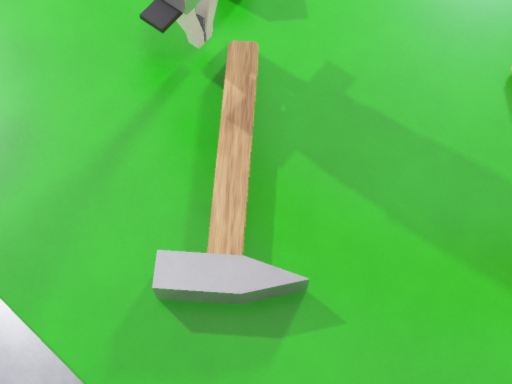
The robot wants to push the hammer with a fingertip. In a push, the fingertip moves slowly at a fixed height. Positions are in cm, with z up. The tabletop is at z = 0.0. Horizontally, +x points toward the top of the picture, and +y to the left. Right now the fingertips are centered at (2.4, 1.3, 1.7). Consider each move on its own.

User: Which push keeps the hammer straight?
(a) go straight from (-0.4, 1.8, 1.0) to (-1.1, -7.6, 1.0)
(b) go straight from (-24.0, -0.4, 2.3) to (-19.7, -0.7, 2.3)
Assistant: (b)

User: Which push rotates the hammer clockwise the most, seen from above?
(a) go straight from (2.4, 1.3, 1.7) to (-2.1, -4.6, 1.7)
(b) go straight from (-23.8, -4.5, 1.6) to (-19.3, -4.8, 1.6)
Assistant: (a)
